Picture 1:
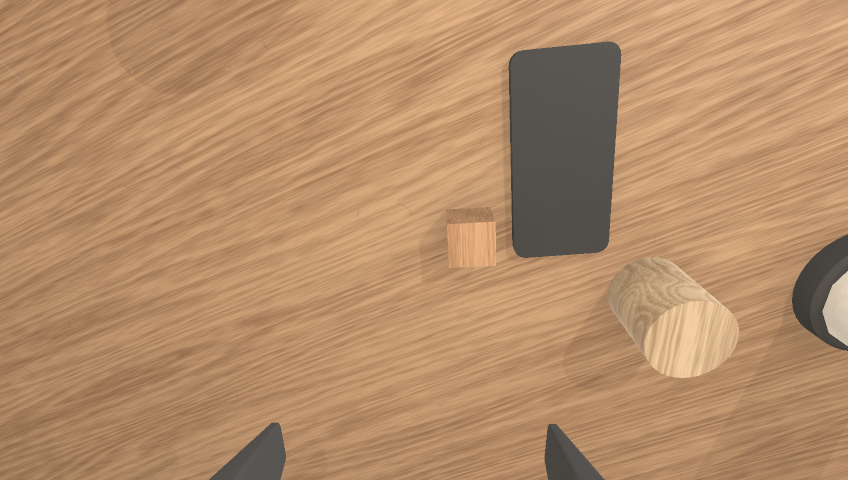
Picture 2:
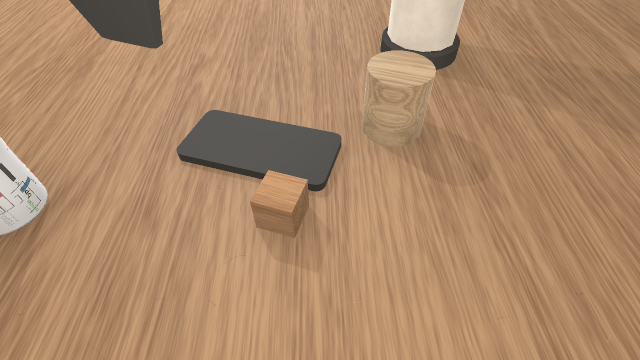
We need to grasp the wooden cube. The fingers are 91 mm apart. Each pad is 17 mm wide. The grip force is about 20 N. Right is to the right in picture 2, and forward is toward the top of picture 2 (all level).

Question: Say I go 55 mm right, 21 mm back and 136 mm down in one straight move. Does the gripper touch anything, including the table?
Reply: No.
